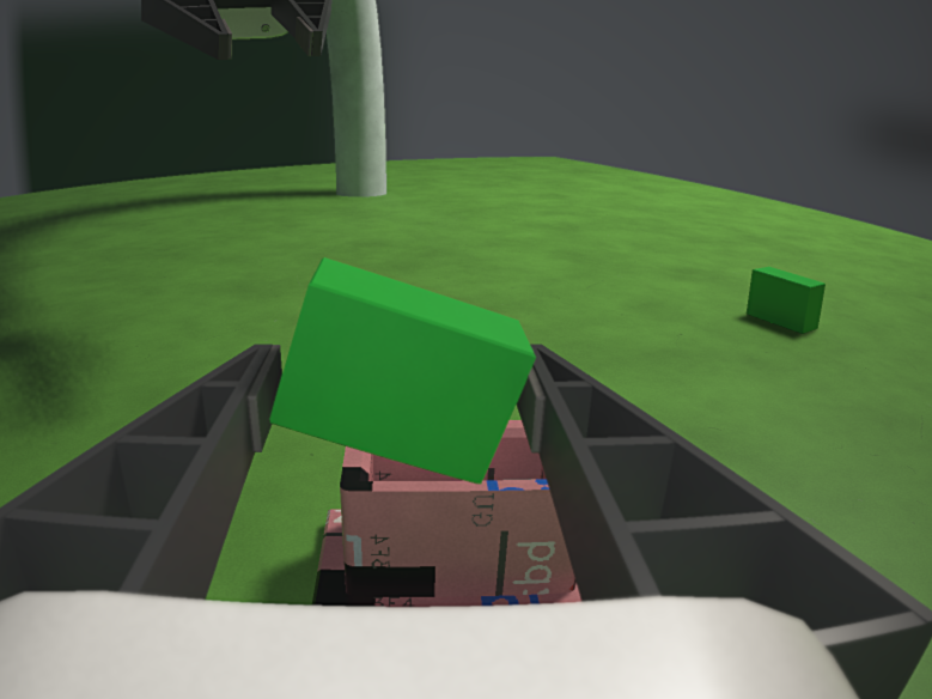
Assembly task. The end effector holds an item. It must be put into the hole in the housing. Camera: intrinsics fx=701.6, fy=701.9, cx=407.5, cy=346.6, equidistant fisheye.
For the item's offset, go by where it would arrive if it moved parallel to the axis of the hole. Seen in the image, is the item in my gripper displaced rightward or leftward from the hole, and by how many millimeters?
Leftward, 20 mm
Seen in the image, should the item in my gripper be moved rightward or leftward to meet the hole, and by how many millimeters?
Rightward, 20 mm
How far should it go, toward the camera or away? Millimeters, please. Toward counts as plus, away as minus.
-26 mm
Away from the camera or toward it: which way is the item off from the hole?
toward
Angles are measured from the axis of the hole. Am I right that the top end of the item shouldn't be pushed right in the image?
Yes
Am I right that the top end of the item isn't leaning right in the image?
No
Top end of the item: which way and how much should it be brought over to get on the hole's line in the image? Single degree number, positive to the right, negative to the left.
-18°
